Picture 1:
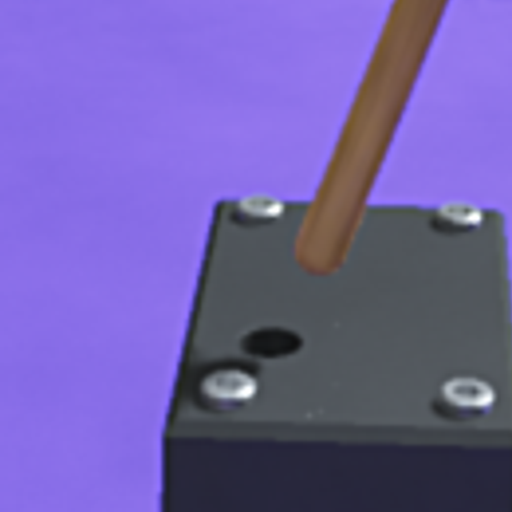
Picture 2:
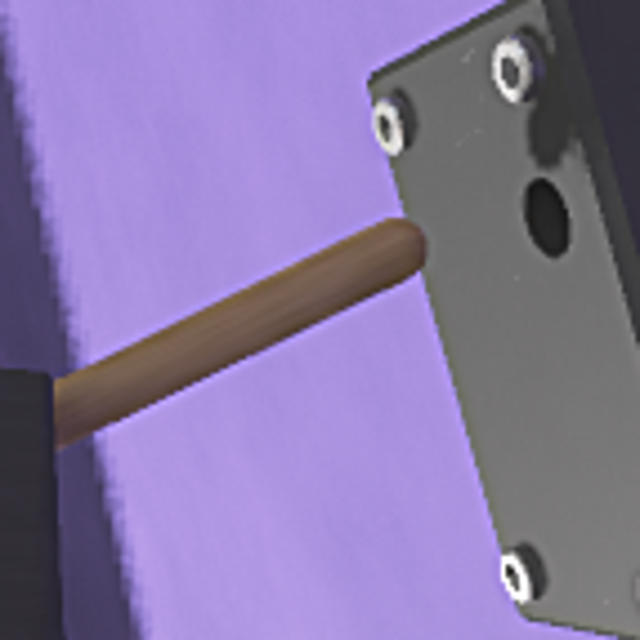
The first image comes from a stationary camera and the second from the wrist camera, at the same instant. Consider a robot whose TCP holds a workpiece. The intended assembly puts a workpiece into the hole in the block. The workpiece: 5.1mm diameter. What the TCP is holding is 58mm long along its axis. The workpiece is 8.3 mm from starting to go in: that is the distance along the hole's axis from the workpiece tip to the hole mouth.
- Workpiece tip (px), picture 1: x=310, y=272
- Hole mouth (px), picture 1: x=269, y=342
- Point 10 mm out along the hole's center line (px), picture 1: x=272, y=249
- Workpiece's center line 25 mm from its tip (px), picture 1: x=407, y=35
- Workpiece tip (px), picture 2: x=424, y=235
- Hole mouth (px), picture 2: x=546, y=218
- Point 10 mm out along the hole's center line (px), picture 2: x=431, y=252
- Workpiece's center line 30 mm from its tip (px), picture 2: x=77, y=405
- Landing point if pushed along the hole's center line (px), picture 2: x=516, y=208
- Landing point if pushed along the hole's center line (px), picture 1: x=308, y=349
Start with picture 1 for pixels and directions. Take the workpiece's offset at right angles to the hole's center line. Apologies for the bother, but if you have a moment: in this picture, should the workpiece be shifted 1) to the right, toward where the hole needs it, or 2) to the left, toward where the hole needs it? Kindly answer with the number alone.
2
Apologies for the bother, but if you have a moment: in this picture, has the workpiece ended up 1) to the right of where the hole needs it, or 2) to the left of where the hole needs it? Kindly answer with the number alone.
1
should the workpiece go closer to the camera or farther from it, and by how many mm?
farther from the camera, 1.5 mm
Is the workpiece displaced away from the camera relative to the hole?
No
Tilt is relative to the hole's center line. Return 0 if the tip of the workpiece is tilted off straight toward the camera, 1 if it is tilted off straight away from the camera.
0
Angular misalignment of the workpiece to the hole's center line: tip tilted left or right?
Left
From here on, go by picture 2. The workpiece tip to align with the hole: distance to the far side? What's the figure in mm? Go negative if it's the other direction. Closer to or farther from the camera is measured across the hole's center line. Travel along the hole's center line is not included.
-3.8
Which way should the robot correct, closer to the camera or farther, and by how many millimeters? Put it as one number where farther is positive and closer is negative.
-3.8 mm
